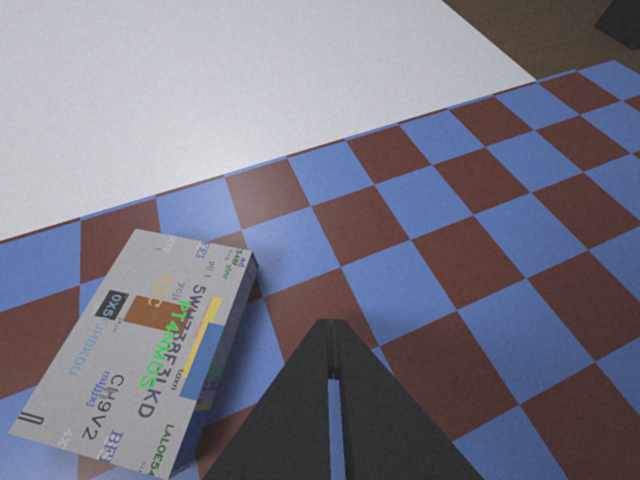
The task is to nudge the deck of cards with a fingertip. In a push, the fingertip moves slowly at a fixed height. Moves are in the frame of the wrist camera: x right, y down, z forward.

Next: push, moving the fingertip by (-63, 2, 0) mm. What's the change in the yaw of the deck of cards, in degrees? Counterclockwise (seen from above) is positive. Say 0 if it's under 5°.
0

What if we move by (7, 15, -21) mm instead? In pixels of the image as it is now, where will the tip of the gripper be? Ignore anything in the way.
(353, 383)
